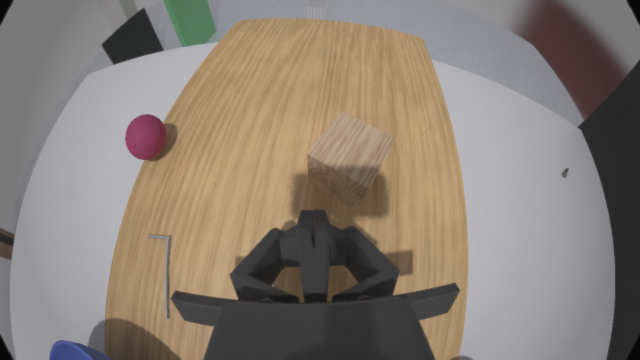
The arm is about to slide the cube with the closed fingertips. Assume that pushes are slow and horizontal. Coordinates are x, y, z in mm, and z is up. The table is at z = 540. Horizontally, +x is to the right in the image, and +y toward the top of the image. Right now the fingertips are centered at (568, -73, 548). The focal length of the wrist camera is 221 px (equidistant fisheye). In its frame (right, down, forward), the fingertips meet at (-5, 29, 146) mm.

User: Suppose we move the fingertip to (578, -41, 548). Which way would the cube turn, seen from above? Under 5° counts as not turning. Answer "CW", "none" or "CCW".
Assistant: CW

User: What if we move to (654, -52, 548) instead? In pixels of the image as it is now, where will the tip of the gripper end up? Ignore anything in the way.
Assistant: (426, 193)
